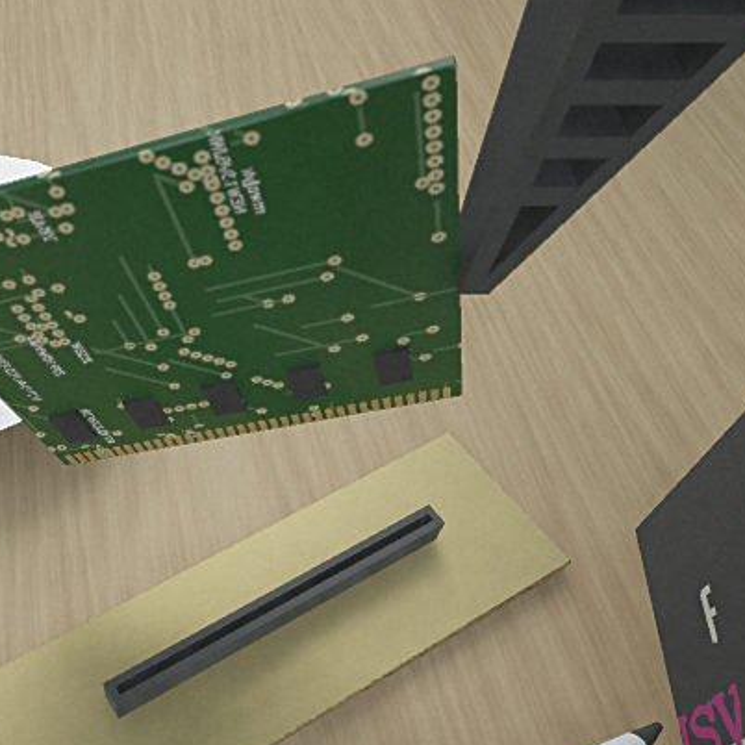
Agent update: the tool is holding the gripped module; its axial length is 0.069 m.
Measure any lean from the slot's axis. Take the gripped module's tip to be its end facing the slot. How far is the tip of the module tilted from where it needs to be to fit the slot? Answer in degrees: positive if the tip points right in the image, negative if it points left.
+16°
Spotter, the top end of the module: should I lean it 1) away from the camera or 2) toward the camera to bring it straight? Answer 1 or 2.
1
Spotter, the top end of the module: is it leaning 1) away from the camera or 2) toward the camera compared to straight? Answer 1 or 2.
2
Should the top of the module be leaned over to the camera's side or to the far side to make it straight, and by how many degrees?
To the far side, 13 degrees.
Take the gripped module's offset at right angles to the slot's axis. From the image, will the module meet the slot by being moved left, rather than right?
No
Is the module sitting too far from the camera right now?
Yes
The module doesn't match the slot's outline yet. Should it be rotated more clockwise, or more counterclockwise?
It should be rotated more counterclockwise.
